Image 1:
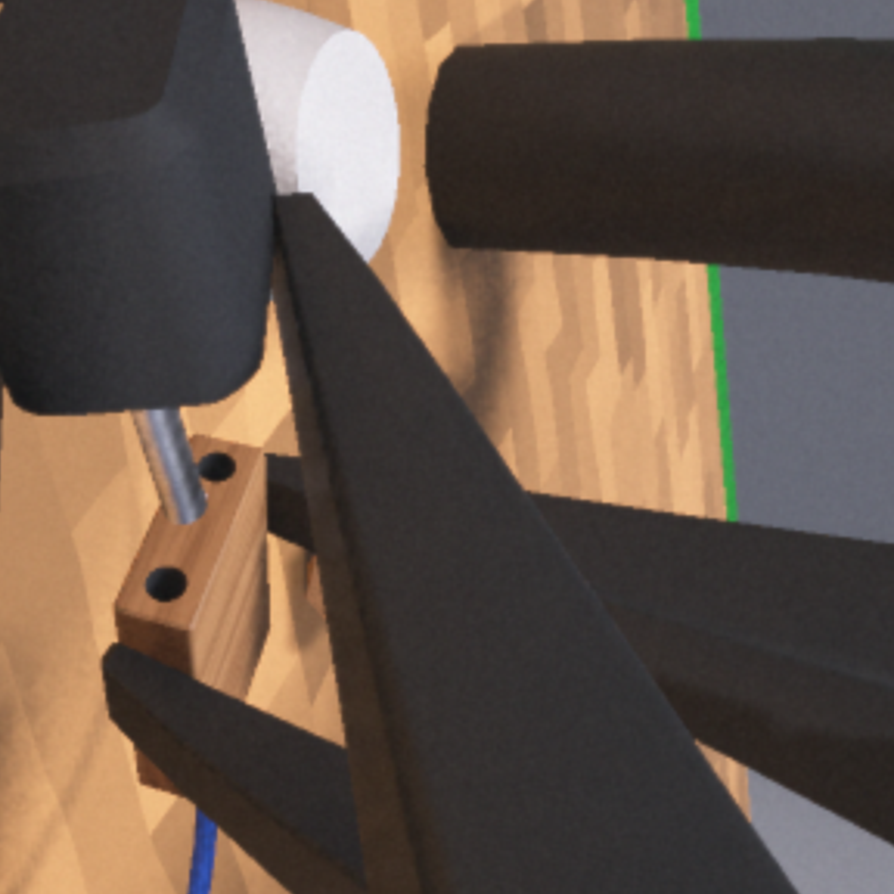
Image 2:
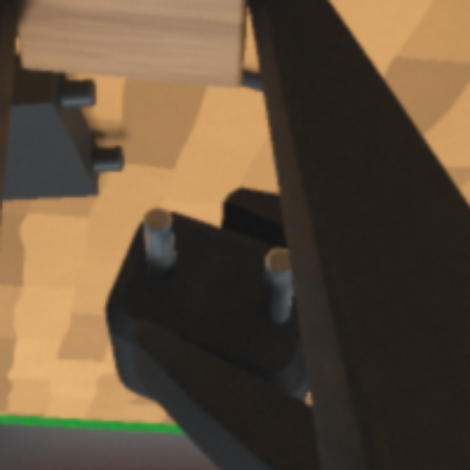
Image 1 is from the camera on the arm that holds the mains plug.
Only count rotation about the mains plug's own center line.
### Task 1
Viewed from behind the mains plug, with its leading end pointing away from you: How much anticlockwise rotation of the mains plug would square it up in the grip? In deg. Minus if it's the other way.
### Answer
10
